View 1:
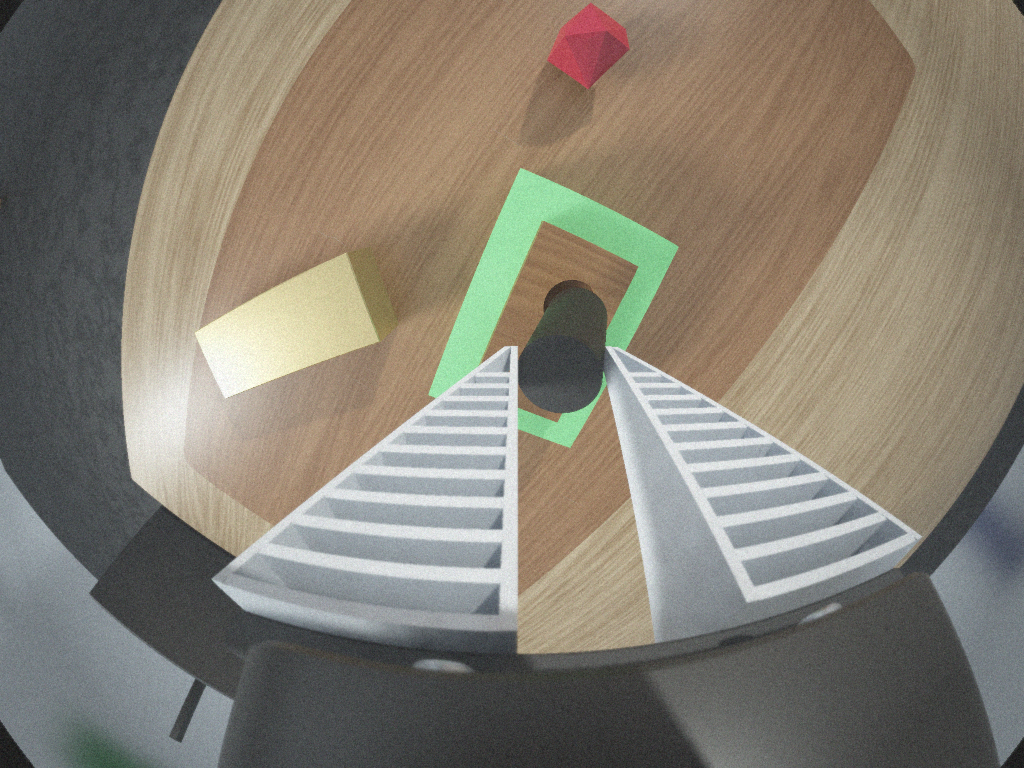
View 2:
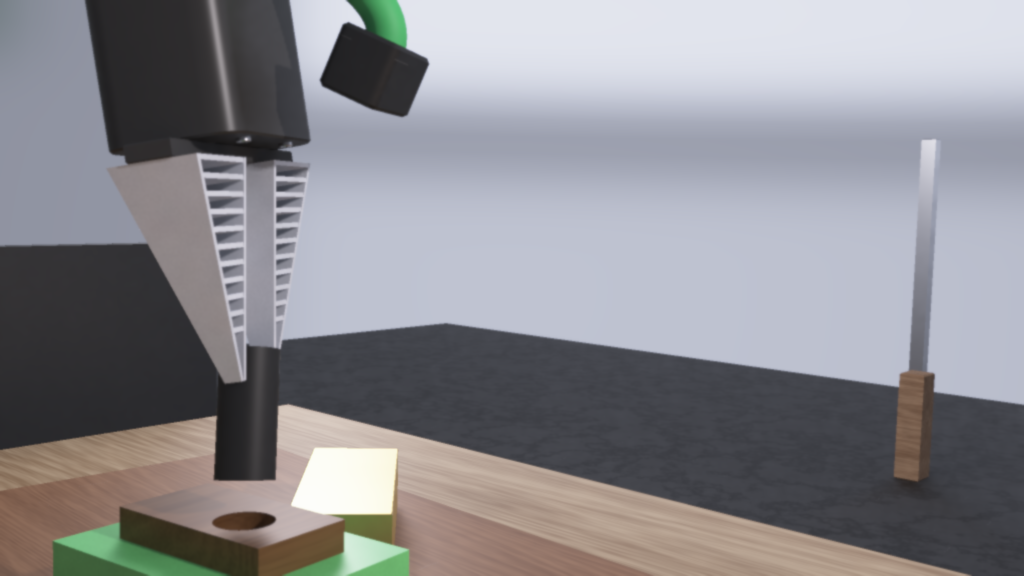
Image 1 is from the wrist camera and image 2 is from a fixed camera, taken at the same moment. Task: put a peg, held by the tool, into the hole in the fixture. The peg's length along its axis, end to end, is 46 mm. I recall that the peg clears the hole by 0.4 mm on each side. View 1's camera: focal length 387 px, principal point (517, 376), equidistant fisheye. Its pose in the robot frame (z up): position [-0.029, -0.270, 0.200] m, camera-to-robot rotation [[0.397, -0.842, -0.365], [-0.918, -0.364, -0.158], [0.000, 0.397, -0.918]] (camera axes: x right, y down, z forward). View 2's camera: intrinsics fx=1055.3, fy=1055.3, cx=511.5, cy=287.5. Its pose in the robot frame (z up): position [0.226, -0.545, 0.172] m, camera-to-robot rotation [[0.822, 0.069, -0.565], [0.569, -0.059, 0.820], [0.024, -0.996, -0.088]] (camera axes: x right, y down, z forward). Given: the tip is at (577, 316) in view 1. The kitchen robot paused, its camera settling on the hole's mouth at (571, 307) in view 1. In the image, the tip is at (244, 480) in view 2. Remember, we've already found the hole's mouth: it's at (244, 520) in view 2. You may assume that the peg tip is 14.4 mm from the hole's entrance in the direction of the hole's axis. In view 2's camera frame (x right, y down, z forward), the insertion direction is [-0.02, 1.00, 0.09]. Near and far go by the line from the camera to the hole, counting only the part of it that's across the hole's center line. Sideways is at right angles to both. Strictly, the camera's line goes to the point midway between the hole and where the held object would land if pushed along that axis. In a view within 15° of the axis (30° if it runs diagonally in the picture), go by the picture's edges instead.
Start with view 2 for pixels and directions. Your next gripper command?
Swing the peg's rear end 2° to the left and 14° toward the viewer, pivoting on its tip. Then push it straight in.
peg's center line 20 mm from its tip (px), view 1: (570, 337)
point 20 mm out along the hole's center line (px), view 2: (244, 464)
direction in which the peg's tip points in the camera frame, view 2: [0.00, 0.99, -0.16]
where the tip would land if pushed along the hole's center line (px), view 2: (244, 520)
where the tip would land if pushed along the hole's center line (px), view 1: (571, 307)
